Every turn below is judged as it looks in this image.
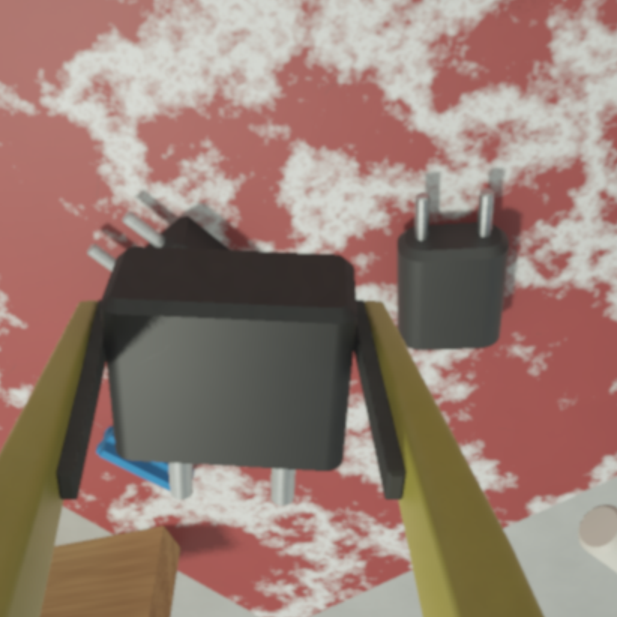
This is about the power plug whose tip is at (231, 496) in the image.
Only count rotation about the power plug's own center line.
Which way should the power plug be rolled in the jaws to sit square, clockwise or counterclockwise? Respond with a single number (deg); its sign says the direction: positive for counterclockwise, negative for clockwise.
5
